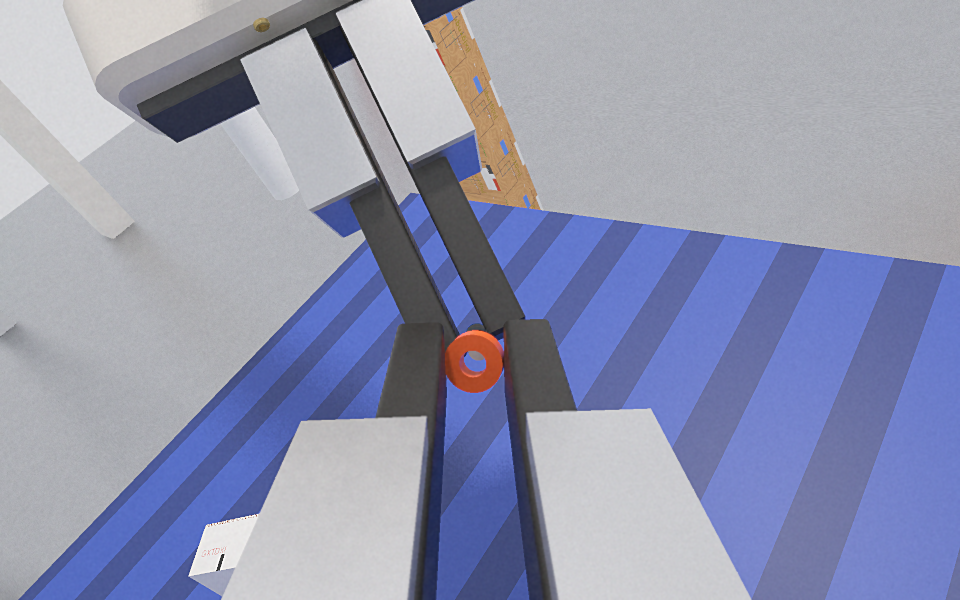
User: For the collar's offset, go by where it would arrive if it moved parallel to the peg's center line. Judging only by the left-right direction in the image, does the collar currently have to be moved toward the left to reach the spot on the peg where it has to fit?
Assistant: No
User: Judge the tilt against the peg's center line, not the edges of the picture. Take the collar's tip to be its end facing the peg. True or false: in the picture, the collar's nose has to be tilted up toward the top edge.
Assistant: False
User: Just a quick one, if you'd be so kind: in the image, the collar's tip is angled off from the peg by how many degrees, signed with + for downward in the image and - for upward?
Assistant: -7°
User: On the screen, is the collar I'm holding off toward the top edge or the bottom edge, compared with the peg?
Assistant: bottom
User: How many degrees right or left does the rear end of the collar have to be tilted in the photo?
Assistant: 10° right.
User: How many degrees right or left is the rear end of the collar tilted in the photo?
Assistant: 10° left.
